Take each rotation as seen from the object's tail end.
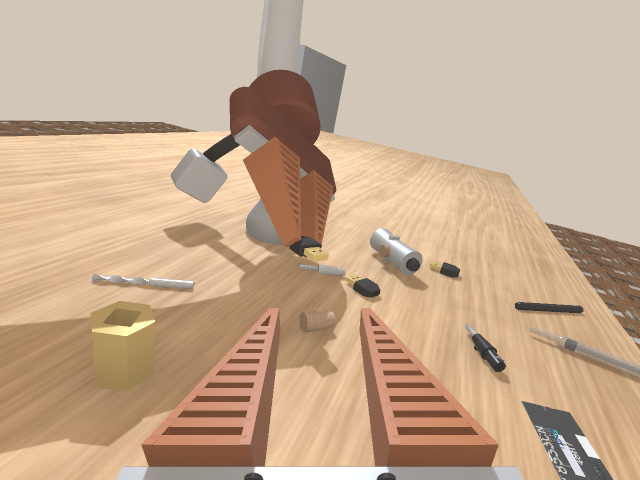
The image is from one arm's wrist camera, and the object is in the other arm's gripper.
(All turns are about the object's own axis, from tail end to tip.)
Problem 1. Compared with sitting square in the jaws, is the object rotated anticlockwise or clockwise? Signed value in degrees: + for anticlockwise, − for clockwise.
-28
